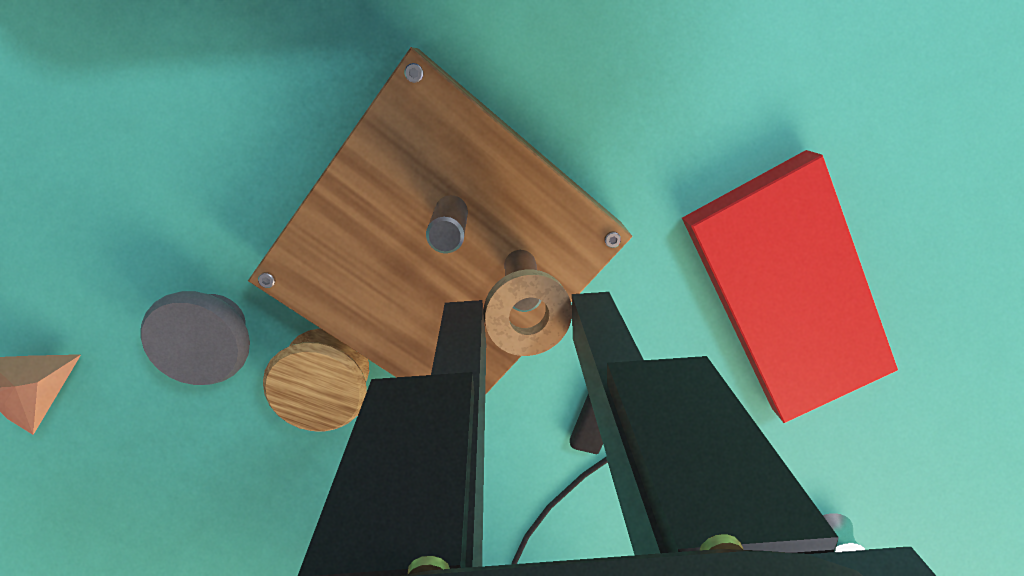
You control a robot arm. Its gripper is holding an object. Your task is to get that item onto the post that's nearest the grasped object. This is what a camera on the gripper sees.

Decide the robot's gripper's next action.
Tilt the object's tail end 8 deg left, pivoting on its leading end. Then guide it straight on.
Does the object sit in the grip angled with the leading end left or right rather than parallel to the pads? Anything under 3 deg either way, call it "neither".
Left
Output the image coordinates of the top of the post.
(524, 296)
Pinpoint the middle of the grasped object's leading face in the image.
(526, 309)
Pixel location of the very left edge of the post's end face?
(509, 298)
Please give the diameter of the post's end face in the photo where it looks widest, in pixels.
30
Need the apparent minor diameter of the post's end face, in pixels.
27
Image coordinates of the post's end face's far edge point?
(526, 310)
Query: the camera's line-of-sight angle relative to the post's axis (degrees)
23
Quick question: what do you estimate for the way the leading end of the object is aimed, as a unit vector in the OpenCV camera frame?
[-0.17, -0.37, 0.91]
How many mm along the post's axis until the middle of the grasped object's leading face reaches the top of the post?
10.7 mm
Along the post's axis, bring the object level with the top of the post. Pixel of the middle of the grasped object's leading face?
(524, 296)
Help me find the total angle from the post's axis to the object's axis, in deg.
8
